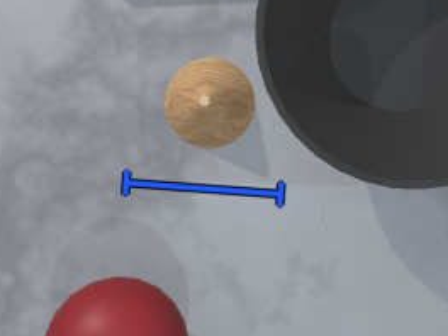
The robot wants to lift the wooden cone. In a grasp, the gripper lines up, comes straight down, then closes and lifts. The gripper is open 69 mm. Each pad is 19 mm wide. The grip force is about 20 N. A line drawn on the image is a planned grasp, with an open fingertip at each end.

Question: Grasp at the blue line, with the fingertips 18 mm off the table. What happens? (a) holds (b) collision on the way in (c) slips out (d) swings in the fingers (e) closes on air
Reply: e
